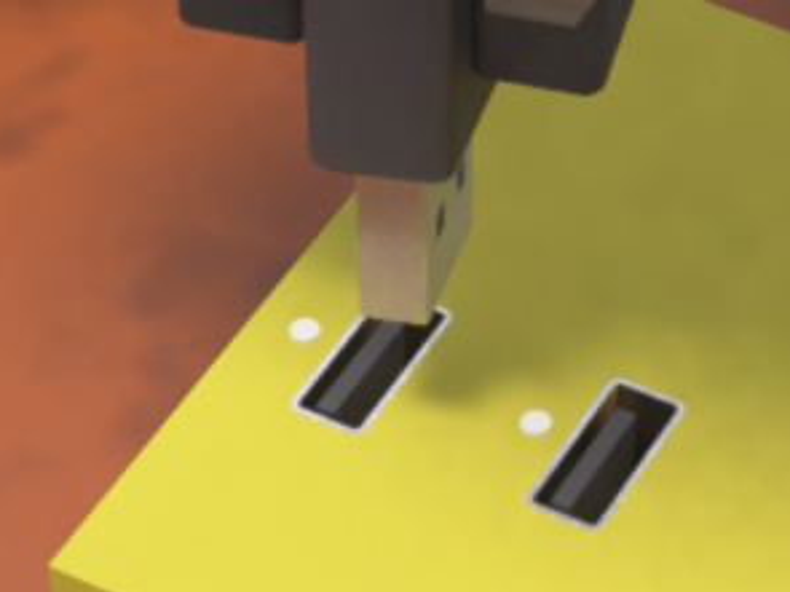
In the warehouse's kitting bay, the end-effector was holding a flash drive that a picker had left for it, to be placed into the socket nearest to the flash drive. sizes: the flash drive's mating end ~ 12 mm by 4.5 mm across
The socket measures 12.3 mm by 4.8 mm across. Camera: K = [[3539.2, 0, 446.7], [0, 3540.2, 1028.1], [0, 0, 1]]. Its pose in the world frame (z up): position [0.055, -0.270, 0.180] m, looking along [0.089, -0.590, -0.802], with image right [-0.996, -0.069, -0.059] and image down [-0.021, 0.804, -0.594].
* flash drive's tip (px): x=417, y=270
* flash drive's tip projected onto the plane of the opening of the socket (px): x=418, y=367

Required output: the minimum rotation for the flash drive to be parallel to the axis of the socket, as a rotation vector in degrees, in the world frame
[-9, -1, -1]
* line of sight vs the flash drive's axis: 56°

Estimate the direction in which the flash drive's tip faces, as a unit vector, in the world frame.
[0.04, 0.13, -0.99]

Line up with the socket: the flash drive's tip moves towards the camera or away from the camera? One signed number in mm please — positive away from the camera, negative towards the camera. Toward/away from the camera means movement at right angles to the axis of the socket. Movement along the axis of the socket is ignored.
+0.7

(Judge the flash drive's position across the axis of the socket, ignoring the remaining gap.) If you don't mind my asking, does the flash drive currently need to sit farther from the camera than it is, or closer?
farther
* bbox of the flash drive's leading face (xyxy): [359, 215, 474, 327]

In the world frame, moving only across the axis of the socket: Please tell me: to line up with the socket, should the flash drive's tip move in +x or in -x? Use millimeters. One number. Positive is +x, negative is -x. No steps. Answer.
+3.1

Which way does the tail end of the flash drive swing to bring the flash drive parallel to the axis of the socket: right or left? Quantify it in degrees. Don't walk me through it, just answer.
right, 1°

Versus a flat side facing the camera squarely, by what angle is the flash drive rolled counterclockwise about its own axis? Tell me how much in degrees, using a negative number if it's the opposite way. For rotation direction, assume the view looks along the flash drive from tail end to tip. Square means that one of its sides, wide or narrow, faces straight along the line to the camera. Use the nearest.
-15
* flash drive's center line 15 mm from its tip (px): x=413, y=63
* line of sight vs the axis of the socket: 45°
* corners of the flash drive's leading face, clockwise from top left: x=407, y=215, x=474, y=224, x=427, y=327, x=359, y=318
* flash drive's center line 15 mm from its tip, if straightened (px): x=416, y=87

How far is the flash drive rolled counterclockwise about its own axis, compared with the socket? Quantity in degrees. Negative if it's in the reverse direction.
+14

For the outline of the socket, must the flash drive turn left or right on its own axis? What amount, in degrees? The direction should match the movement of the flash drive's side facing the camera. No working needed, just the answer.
left, 14°
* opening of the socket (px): x=372, y=360
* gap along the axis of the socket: 8.7 mm

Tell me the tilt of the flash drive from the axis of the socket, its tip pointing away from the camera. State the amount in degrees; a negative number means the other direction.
-9
